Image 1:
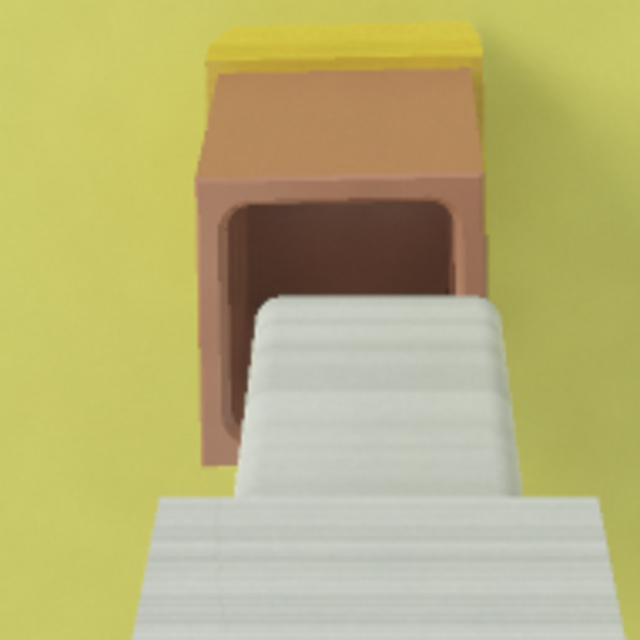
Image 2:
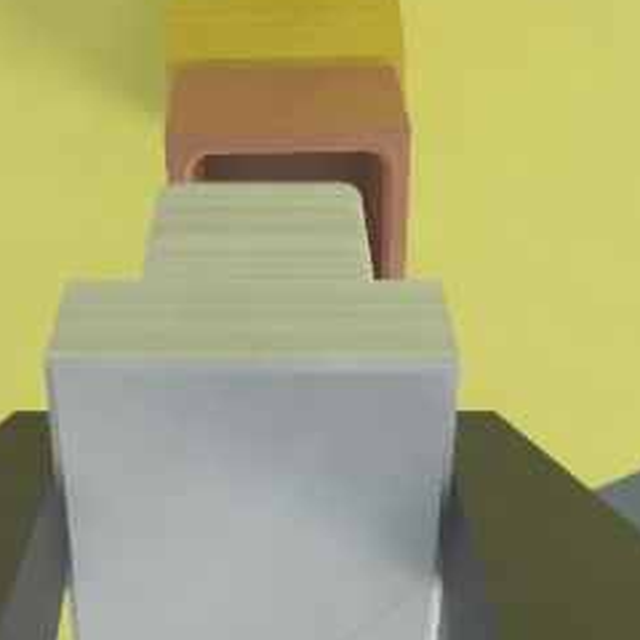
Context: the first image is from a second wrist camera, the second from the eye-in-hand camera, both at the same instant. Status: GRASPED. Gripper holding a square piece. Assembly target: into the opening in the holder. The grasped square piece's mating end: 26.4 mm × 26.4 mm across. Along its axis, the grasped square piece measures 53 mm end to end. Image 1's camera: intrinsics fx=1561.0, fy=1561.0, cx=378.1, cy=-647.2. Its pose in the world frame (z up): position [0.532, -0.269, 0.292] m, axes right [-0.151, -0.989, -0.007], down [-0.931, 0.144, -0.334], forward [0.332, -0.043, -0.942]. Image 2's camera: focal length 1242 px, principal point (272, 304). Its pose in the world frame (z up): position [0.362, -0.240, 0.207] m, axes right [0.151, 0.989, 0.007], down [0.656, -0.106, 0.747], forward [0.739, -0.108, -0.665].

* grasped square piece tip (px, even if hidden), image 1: (378, 413)
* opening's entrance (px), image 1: (342, 321)
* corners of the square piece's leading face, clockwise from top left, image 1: (266, 300), (491, 300), (491, 525), (266, 525)
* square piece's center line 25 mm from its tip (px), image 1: (378, 596)
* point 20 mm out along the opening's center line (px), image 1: (337, 440)
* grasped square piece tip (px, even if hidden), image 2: (258, 271)
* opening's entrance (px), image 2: (289, 242)
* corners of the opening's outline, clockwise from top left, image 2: (190, 157), (385, 153), (381, 322), (200, 325)
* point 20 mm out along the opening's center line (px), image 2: (291, 311)
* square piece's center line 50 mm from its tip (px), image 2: (253, 507)
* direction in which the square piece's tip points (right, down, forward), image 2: [0.00, -0.48, 0.88]
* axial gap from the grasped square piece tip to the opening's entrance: 12.8 mm
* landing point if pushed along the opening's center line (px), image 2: (259, 230)
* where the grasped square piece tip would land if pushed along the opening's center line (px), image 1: (378, 338)
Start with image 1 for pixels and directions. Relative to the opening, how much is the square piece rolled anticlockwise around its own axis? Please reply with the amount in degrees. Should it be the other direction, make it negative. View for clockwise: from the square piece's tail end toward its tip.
-1.3
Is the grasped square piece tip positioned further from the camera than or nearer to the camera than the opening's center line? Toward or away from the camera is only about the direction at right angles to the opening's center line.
further
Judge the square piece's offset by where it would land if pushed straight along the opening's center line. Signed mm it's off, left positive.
-4.3 mm
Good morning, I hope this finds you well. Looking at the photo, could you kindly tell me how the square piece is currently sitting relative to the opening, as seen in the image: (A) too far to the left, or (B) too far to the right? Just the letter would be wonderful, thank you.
B
